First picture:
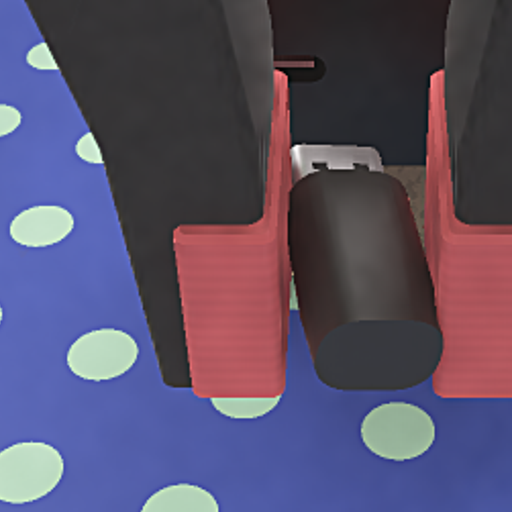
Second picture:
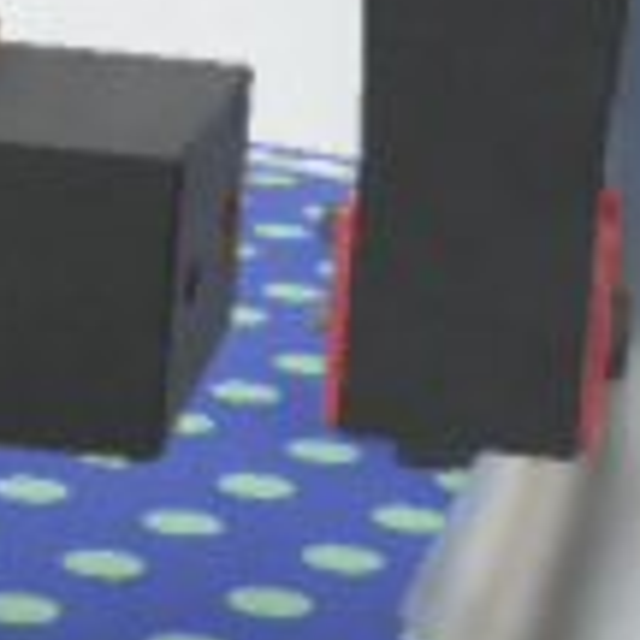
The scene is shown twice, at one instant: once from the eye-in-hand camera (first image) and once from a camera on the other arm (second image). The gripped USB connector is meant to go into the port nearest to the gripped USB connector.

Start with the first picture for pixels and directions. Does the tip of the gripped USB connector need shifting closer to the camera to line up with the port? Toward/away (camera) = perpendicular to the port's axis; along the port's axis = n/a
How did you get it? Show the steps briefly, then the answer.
The first picture: tip at (333, 155), port at (278, 69)
The second picture: tip at (313, 313), port at (192, 280)
Let g be the gap along the axis, d the offset away from the first picture's camera, and s the offset to the right in the first picture
s ≈ 5.4 mm
In the first picture it looks 7.1 mm out along the axis: 0.56 g + 0.83 d - 0.03 s = 7.1
In the second picture it looks 10.0 mm out along the axis: 0.99 g + 0.02 d + 0.11 s = 10.0
Solving: g = 9.5 mm, d = 2.4 mm
So: yes

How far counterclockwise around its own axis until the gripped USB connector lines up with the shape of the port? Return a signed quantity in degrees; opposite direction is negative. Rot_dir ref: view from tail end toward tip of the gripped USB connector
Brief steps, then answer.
Across its tip, its midline runs from (287, 153) to (378, 156)
Matched to the port, that would run from (287, 159) to (378, 150)
So it's rolled about 9° clockwise
So: 9

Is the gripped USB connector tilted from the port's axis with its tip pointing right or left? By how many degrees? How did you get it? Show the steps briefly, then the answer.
Tip at (333, 155)
20 mm back along its center line: (369, 311)
If it were straight, that would be at (329, 314)
The difference has a component of 39.6 px right
At about 12.92 px/mm, that's 39.6 / 12.92 = 3.1 mm
Its tail end leans asin(3.1 / 20) = 9° that way, so its tip points left
So: left, 9°

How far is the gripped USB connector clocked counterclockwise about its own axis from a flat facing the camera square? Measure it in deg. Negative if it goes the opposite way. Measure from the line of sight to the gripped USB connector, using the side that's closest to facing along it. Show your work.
Across its tip, its midline runs from (287, 153) to (378, 156)
Square to the camera, that would run from (288, 165) to (378, 144)
So it's rolled about 19° clockwise
So: -19

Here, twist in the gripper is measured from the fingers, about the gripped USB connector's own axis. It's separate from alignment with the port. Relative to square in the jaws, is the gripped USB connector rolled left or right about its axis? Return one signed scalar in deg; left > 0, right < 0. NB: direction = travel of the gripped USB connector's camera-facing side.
-9
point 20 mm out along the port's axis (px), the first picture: (267, 207)
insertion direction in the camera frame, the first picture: [0.00, -0.66, 0.75]
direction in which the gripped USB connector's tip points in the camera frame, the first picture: [-0.15, -0.65, 0.75]
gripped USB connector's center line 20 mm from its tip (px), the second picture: (560, 330)
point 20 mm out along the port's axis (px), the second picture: (443, 307)
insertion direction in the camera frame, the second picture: [-0.98, -0.09, 0.18]
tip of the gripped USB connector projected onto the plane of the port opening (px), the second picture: (197, 300)
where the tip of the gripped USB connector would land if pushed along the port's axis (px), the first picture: (334, 93)

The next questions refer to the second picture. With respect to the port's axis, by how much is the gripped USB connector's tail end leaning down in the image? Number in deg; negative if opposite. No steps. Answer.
-2
